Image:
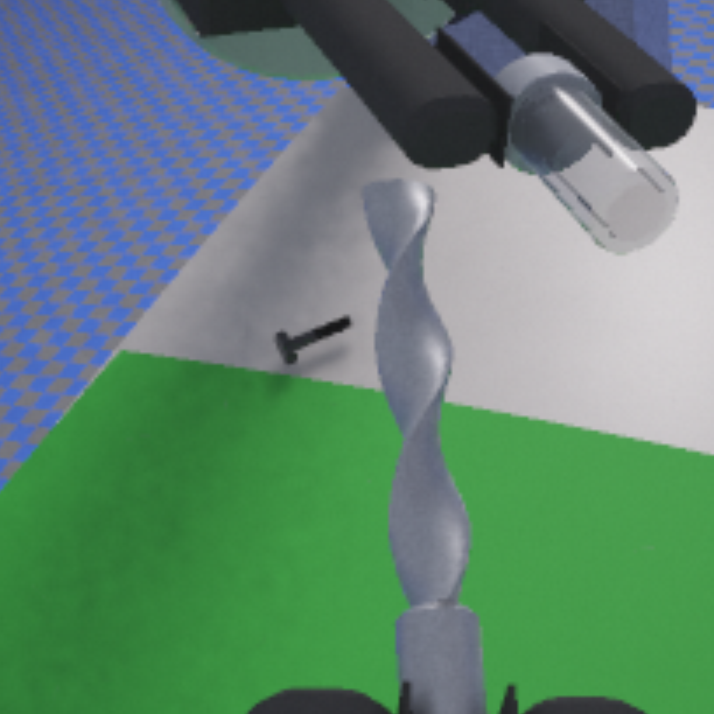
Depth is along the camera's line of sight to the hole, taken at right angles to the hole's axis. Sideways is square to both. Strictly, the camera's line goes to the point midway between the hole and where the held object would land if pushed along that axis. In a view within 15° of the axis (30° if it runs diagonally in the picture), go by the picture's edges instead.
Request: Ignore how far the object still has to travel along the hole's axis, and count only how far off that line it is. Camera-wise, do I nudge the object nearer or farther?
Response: farther

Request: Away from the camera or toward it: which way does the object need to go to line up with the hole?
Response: away

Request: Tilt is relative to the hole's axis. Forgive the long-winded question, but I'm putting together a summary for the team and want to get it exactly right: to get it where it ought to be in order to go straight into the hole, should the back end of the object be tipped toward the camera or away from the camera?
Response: Toward

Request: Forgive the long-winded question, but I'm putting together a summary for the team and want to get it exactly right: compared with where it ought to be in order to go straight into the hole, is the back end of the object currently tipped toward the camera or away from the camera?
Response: Away

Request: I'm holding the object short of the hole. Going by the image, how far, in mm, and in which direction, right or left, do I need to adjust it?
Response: 16.6 mm, right

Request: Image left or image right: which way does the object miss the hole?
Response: Image left

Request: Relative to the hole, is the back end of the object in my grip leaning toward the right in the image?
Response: No

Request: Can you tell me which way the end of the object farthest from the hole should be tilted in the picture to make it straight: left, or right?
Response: Right

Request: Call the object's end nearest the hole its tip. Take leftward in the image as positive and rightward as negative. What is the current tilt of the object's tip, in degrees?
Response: -24.7°
